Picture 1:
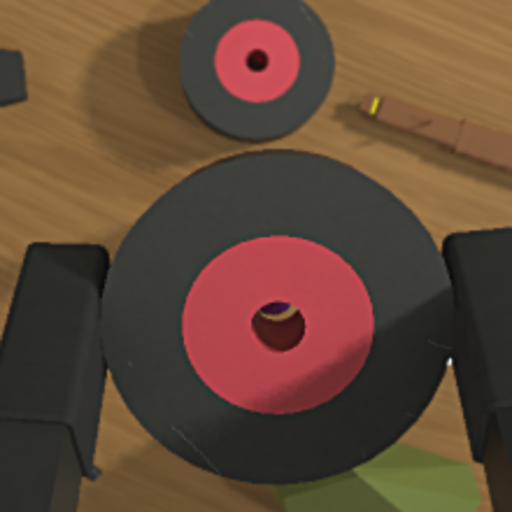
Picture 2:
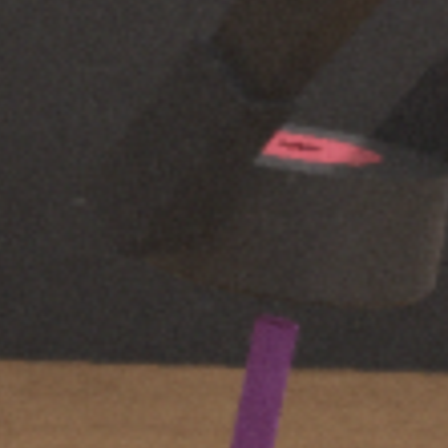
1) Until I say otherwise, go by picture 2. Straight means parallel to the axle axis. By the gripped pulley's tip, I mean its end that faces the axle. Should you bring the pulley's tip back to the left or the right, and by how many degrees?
The left, 3°
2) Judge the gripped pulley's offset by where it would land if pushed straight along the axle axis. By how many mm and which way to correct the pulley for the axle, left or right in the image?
1 mm right
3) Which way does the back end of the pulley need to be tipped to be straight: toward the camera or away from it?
The back end needs to be tipped away from the camera.
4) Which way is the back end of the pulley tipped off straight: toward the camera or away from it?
The back end is tipped toward the camera.
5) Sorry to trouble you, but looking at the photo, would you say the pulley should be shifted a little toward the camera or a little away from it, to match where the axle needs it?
toward
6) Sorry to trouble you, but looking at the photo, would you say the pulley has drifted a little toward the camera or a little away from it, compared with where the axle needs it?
away
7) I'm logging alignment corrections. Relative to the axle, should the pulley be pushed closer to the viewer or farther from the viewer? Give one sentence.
It should be pushed closer to the viewer.
